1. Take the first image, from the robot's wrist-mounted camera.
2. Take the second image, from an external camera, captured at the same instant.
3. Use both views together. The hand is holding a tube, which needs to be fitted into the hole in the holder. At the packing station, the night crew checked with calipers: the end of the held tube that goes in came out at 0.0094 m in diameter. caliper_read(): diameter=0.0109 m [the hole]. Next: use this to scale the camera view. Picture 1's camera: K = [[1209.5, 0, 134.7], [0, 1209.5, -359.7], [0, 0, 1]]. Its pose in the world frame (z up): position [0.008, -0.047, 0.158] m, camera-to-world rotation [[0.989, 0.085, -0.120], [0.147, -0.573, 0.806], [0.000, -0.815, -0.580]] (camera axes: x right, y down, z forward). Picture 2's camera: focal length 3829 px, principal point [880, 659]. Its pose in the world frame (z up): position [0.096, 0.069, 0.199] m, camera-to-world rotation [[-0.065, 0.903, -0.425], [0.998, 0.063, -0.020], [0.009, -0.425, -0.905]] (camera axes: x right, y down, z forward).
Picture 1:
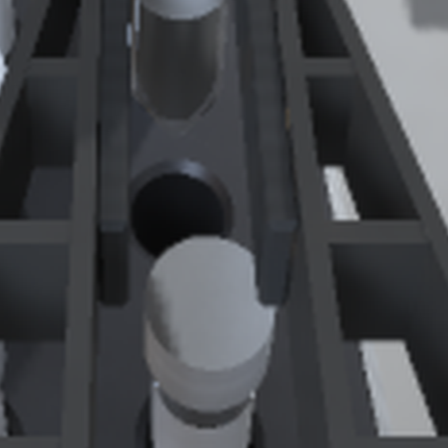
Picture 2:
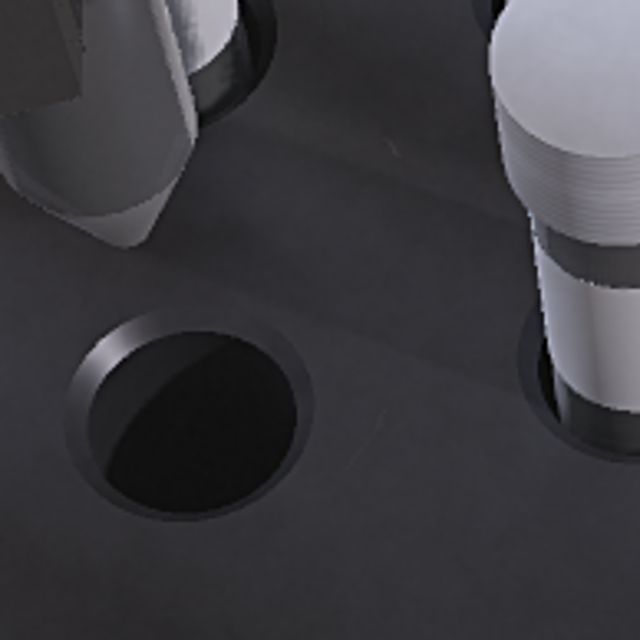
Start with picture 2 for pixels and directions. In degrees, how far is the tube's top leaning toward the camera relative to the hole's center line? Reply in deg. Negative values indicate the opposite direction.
0

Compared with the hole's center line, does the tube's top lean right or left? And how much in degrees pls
0 degrees

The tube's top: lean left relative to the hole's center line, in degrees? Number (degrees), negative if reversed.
0

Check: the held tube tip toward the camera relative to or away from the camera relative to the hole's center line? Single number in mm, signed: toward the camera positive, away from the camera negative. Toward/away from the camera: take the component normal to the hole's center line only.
-0.7

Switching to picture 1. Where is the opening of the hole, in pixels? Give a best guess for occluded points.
[177, 211]

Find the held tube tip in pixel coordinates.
[174, 127]

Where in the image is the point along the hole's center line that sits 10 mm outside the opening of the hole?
[179, 163]

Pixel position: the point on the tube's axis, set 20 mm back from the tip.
[178, 7]

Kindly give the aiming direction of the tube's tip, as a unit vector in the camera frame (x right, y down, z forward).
[0.00, 0.81, 0.58]

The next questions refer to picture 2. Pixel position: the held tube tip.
[126, 226]

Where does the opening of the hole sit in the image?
[189, 411]

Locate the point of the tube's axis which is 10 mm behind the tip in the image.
[88, 111]

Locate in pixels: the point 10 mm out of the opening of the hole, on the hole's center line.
[157, 314]

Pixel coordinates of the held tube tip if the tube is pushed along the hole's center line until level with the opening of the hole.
[182, 401]

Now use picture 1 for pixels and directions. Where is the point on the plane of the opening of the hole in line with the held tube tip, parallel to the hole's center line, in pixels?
[171, 214]
